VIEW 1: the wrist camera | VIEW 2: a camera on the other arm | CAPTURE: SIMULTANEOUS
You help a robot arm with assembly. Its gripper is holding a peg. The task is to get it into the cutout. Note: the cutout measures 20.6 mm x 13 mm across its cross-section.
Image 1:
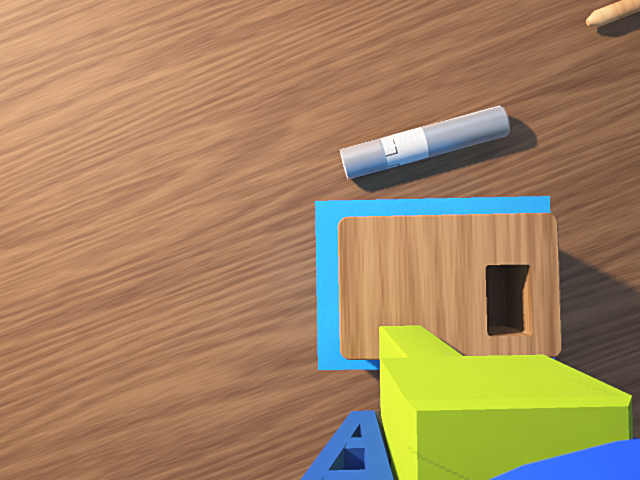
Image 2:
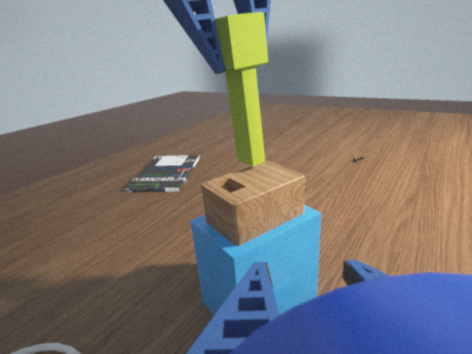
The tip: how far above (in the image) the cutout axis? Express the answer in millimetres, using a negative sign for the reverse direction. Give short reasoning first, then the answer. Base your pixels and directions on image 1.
Tip at (401, 361), cutout at (509, 300)
Gap along the axis ≈ 4.2 mm
Pushed straight in, it lands at (400, 358)
Its miss has a component of 58.9 px down in the image
Scale that way ≈ 3.48 px/mm
Offset = 58.9 / 3.48 = 16.9 mm
Answer: -16.9
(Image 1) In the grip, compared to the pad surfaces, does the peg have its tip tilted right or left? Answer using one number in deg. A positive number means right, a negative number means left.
0
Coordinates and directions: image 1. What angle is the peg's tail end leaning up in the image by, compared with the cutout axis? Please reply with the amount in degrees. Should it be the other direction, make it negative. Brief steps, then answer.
Tip at (401, 361)
50 mm back along its center line: (438, 406)
If it were straight, that would be at (423, 399)
The difference has a component of 7.1 px down in the image
At about 5.0 px/mm, that's 7.1 / 5.0 = 1.4 mm
Its tail end leans asin(1.4 / 50) = 2° that way, so its tip points up in the image
Answer: -2
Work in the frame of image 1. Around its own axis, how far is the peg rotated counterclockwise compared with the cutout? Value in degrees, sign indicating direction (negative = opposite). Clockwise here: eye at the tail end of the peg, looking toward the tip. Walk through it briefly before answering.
Across its tip, its midline runs from (379, 361) to (423, 360)
Matched to the cutout, that would run from (379, 361) to (423, 360)
So it's rolled about 0°
Answer: 0
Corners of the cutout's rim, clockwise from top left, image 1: (485, 264), (530, 264), (533, 335), (487, 336)
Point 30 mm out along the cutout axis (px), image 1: (542, 307)
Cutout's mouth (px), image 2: (230, 184)
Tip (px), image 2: (251, 160)
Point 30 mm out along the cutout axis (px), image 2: (226, 143)
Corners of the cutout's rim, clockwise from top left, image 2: (214, 183), (229, 177), (246, 186), (230, 192)
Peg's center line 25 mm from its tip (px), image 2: (247, 130)
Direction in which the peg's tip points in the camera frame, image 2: [0.13, 0.90, 0.41]
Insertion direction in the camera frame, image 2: [0.07, 0.91, 0.41]
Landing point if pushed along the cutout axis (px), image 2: (251, 165)
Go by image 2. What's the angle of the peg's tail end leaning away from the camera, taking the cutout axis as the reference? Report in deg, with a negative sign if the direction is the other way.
0
